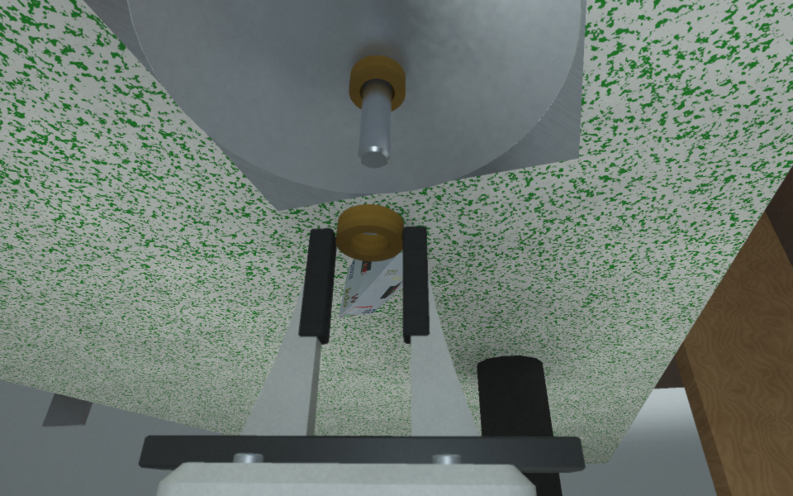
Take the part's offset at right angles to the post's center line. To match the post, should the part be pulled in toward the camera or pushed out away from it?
Pulled in
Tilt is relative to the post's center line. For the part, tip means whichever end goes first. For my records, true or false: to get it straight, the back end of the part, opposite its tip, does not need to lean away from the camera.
False
